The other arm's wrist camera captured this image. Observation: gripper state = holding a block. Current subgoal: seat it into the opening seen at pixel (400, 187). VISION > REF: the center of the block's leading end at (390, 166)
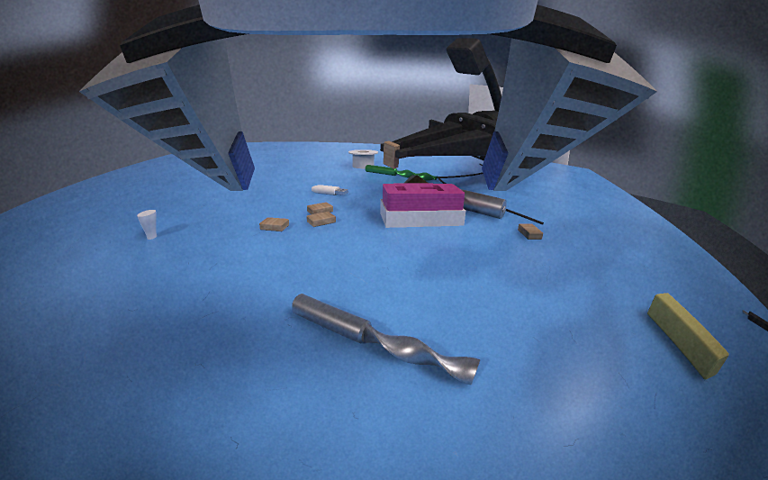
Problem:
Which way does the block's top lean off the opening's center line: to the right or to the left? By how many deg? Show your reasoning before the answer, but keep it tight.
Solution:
Lower end at (390, 166)
20 mm back along its center line: (391, 146)
If it were straight, that would be at (391, 145)
The difference has a component of 0.5 px to the right
At about 1.05 px/mm, that's 0.5 / 1.05 = 0.5 mm
Its top leans asin(0.5 / 20) = 1° that way, so its lower end points to the left
=> right, 1°

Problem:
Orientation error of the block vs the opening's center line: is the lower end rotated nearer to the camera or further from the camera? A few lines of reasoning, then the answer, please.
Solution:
If it were straight, the block would be seen about 79° from end-on
It's seen about 70° from end-on
Its top leans 79 - 70 = 9° nearer to the camera, so its lower end points further from the camera
=> further
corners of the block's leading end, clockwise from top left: (383, 164), (388, 163), (397, 167), (393, 168)
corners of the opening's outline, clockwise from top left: (394, 185), (403, 185), (407, 190), (398, 190)
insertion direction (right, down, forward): [-0.01, 0.92, 0.39]
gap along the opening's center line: 17.6 mm
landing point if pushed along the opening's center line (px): (390, 183)
